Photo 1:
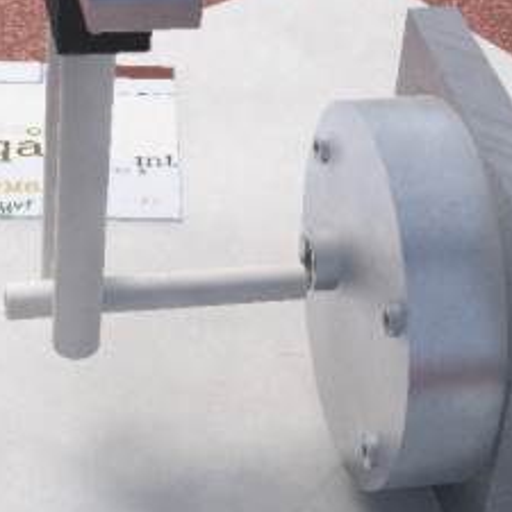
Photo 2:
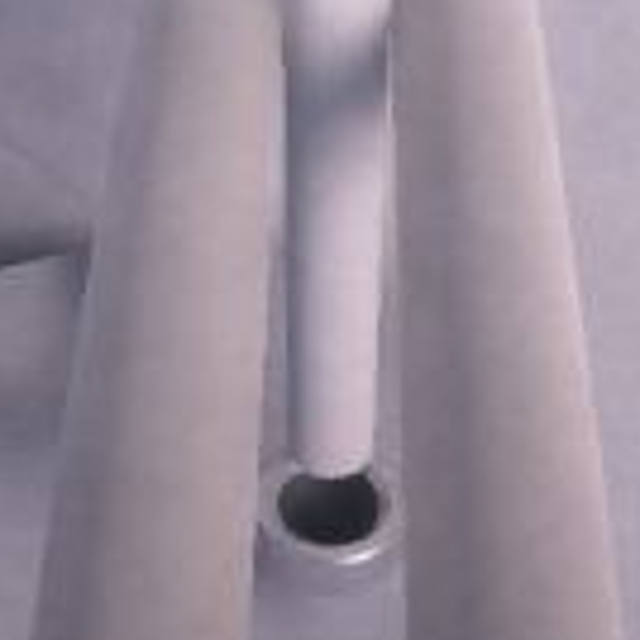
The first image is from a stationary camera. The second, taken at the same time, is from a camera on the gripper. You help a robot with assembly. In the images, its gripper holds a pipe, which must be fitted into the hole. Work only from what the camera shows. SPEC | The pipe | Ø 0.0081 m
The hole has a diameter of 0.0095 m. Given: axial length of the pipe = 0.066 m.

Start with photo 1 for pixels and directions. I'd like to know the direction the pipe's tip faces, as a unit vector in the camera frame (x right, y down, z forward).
[0.97, -0.06, 0.23]
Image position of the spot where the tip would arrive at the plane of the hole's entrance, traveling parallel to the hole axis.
(303,281)
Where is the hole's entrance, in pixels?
(306,258)
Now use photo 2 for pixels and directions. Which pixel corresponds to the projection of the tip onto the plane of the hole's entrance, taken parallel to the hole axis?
(330,446)
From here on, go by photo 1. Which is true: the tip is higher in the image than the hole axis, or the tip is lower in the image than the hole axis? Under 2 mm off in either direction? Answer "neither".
Lower
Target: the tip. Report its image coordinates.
(302,281)
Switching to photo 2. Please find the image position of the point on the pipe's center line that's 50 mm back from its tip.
(336,44)
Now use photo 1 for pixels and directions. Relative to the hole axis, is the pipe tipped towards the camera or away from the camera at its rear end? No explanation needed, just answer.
Towards
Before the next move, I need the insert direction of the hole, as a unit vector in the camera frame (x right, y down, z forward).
[0.98, -0.06, 0.20]
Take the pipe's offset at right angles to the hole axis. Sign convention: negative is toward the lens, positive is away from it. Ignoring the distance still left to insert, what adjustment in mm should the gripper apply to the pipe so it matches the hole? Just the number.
-4.2
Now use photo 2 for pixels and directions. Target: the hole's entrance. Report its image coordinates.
(329,498)
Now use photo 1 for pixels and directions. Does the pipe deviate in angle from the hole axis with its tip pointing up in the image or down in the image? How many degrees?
0°
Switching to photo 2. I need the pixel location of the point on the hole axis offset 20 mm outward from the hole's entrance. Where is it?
(335,360)
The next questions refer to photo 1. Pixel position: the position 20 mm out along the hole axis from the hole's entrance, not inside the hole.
(216,265)
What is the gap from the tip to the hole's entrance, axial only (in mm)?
0.3 mm
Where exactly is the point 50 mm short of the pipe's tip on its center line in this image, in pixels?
(77,296)
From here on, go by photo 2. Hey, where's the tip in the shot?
(330,444)
